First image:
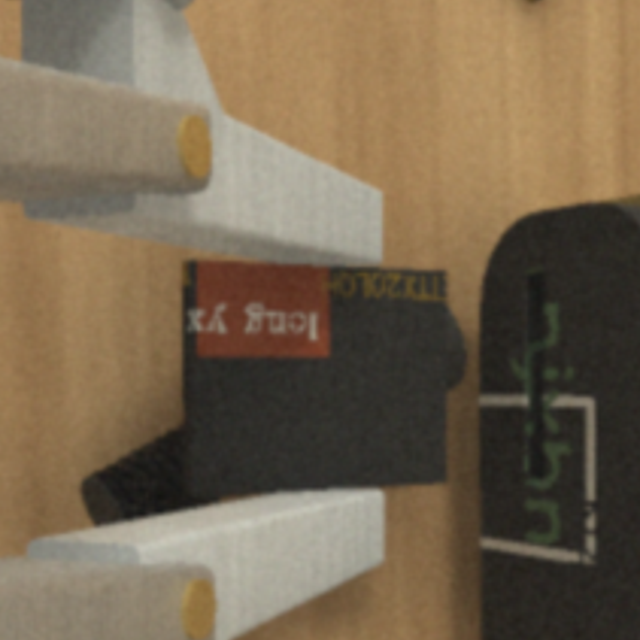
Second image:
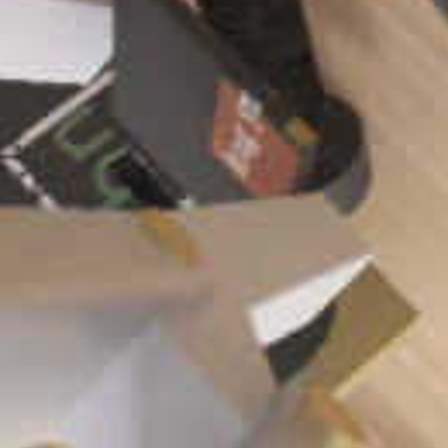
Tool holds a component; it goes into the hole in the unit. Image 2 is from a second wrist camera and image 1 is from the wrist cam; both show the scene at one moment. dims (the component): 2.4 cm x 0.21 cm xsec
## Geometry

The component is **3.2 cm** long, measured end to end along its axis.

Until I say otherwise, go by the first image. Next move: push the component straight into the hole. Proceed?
Yes. It's lined up and straight, so slide it straight in.
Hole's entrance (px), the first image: (534, 376)
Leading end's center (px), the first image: (443, 377)
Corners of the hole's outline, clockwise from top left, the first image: (526, 272), (542, 270), (543, 482), (526, 480)
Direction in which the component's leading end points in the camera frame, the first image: [0.85, -0.02, 0.52]
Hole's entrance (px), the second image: (189, 233)
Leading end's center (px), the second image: (194, 189)
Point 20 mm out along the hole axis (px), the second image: (199, 163)
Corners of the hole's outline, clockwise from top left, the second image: (107, 163), (127, 147), (274, 307), (254, 324)
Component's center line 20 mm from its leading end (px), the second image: (205, 106)
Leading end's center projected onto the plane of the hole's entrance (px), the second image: (188, 235)
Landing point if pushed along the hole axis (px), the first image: (535, 376)
